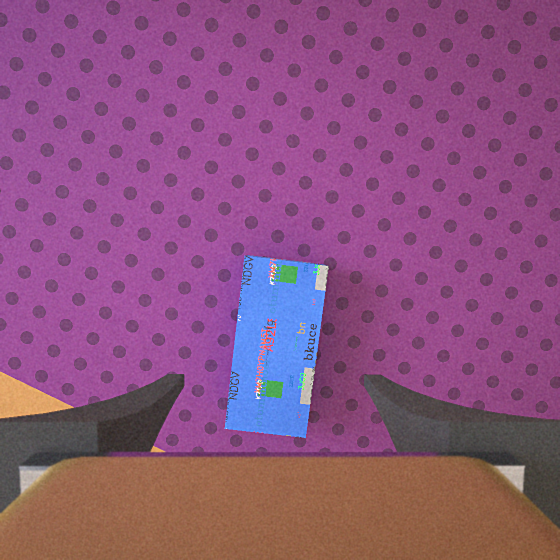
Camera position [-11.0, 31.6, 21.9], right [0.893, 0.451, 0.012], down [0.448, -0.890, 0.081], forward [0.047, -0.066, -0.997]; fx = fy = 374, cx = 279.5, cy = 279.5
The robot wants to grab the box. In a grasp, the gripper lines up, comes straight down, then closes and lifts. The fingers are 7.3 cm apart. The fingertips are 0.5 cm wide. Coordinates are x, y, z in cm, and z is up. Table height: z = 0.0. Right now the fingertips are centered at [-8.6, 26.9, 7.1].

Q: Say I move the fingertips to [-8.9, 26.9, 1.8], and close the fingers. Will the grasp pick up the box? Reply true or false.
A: true
